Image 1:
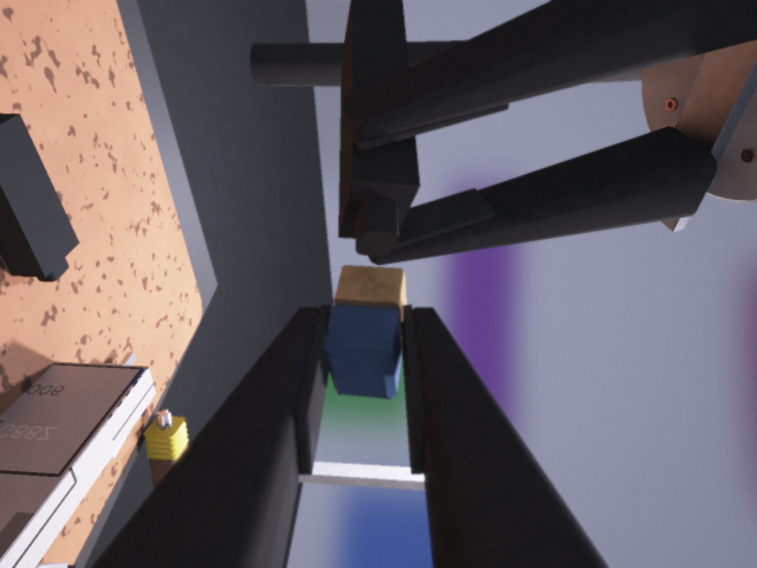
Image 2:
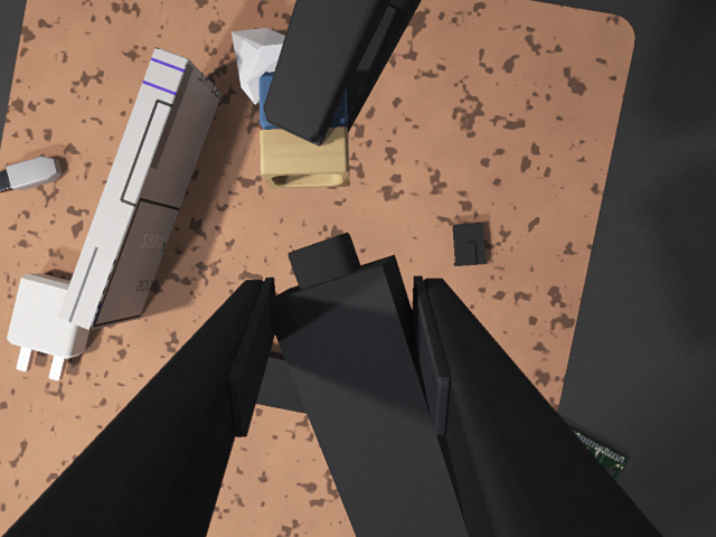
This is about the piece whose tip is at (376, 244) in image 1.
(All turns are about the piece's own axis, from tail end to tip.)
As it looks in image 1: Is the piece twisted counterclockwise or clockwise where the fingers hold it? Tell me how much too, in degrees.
Clockwise, 15 deg

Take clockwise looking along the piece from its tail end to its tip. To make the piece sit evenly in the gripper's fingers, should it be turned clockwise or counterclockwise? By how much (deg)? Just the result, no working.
Clockwise, 15 deg

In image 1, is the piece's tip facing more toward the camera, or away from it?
Toward
